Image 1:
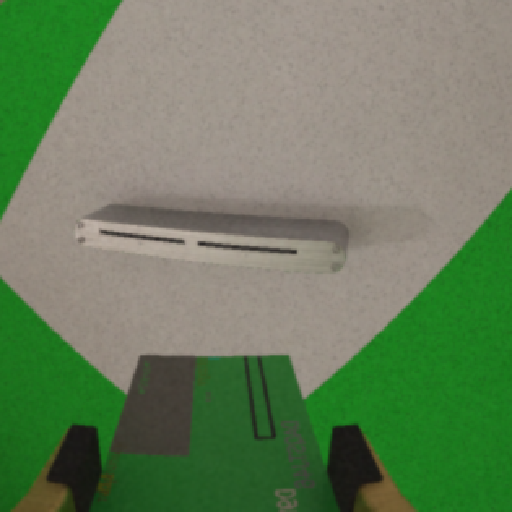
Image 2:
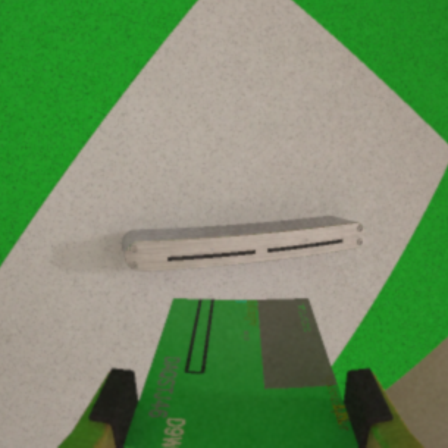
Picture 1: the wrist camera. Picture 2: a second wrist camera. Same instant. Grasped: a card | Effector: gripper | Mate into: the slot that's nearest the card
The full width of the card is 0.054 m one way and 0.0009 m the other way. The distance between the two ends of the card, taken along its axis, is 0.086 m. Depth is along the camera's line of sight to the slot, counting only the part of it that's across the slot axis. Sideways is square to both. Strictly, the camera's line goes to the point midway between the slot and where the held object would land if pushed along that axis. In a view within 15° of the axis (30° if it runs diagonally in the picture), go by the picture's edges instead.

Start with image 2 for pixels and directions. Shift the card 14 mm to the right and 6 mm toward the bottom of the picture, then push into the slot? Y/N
No. Swing the card's rear end 18° to the right and 6° toward the top of the picture, pivoting on its leading end. Then make that move, and guide it straight in.
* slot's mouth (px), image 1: x=246, y=248
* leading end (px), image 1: x=214, y=356
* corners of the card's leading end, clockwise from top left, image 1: x=143, y=354, x=285, y=354, x=285, y=356, x=144, y=356
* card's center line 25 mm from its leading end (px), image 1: x=214, y=391
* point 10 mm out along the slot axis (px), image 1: x=241, y=254
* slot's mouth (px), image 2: x=212, y=255
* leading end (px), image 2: x=240, y=300
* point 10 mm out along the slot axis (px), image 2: x=217, y=259
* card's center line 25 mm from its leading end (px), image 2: x=240, y=331
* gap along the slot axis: 97 mm
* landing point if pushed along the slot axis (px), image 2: x=190, y=247
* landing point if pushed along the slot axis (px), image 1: x=271, y=260
